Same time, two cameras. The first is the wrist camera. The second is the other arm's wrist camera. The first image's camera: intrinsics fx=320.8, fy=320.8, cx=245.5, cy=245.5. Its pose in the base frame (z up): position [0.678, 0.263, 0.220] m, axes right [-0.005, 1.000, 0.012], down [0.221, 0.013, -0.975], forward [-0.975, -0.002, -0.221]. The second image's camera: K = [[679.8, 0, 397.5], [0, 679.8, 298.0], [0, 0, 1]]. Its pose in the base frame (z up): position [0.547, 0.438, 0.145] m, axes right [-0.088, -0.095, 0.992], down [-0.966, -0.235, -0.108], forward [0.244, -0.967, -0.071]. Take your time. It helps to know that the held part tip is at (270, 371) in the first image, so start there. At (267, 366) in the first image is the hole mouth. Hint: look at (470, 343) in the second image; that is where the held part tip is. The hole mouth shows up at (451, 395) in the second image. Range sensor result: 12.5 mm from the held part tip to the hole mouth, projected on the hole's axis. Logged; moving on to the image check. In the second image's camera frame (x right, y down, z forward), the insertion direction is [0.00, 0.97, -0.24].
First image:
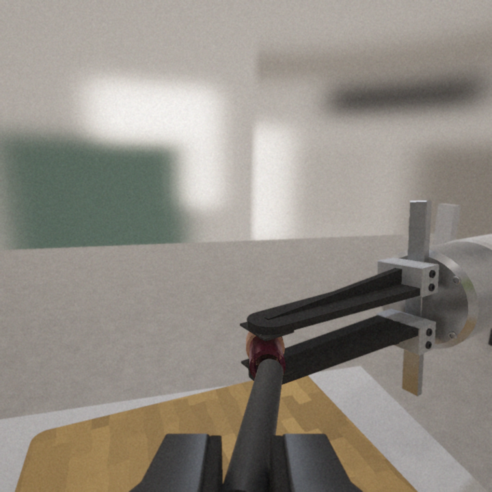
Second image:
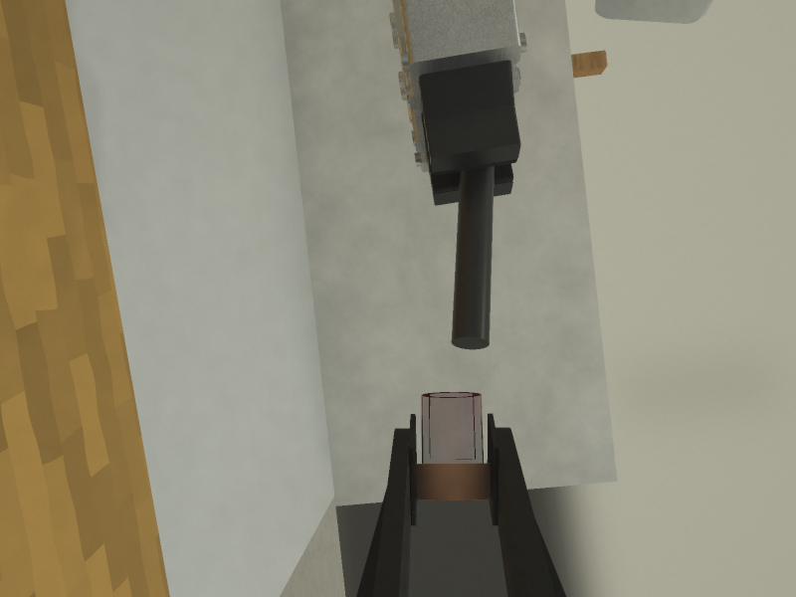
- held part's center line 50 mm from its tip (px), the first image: (247, 480)
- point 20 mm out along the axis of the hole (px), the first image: (271, 396)
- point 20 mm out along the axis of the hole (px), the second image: (449, 314)
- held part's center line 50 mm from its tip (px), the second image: (477, 171)
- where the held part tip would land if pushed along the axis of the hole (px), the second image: (471, 394)
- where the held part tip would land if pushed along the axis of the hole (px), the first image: (268, 355)

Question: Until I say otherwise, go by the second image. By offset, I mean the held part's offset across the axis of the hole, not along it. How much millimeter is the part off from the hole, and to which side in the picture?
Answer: 5 mm to the right

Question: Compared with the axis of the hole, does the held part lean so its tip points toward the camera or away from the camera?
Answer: toward

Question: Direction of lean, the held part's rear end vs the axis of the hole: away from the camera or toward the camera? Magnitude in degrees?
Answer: away, 10 degrees
